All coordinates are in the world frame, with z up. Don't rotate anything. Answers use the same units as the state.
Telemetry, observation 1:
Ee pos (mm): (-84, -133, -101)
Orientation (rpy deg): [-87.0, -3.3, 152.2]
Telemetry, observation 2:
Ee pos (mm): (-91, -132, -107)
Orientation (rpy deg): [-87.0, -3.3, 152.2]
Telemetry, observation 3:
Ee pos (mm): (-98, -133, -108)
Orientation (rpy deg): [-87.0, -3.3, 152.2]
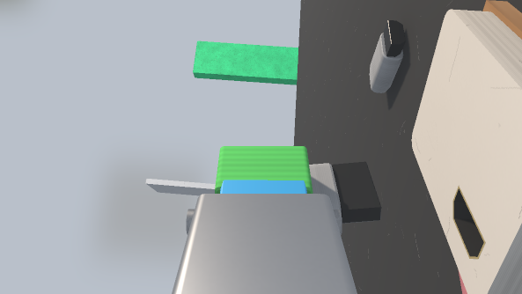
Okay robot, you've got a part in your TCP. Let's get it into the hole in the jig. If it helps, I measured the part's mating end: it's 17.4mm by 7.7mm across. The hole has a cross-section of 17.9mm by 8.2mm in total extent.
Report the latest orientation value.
[-87.0, -3.3, 152.2]

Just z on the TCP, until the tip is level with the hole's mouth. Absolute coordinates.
(-98, -133, -130)

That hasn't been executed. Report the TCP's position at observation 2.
(-91, -132, -107)
